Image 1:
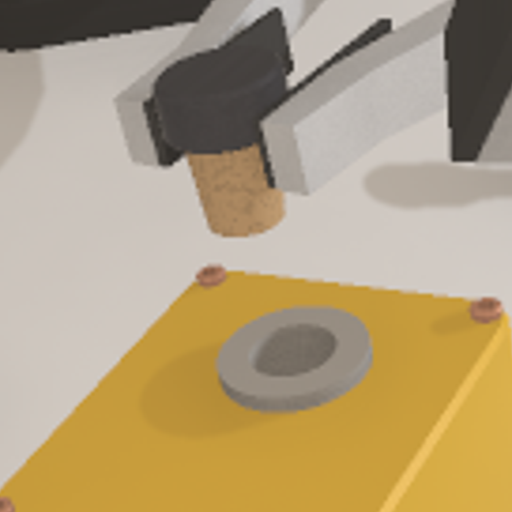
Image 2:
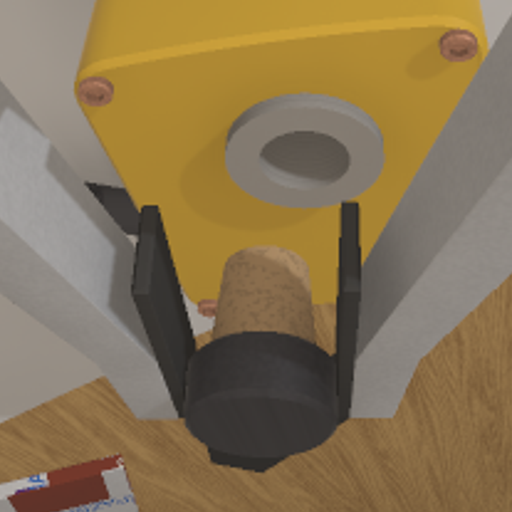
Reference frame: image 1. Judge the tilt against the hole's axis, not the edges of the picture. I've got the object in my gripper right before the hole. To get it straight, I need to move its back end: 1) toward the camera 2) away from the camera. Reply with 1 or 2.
1
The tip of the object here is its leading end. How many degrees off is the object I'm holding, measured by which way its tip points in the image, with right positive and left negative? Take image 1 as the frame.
-2°
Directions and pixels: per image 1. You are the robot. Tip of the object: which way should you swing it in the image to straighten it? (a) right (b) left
a
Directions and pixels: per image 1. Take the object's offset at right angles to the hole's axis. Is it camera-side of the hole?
No.
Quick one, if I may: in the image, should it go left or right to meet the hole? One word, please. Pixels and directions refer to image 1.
right
